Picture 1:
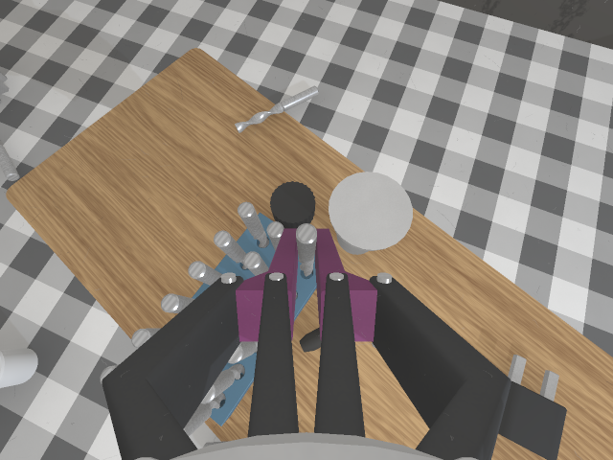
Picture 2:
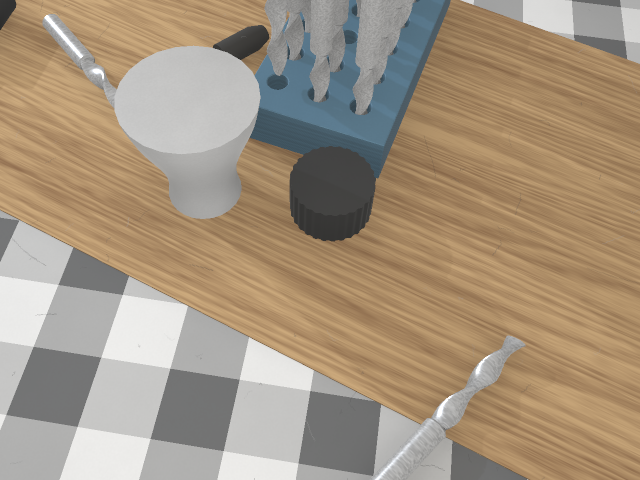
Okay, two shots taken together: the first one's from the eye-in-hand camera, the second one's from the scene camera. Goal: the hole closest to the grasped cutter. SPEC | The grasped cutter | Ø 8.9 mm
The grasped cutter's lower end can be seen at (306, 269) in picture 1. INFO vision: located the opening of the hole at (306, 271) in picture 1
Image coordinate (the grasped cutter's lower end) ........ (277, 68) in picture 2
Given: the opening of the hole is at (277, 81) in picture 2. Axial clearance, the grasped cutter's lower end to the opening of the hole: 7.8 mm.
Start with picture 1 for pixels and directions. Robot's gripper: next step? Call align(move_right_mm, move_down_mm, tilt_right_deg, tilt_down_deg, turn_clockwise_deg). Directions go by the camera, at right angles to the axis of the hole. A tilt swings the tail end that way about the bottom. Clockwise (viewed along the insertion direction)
align(0.1, 0.0, 0, 0, 0)
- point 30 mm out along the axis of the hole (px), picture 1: (306, 263)
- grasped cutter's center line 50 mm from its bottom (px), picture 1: (306, 252)
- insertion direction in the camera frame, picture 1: [0.00, 0.31, 0.95]
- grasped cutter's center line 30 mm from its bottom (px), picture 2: (275, 13)
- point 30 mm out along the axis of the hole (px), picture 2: (276, 28)
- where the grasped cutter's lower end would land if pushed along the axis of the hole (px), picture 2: (278, 81)
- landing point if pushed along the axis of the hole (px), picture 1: (306, 271)
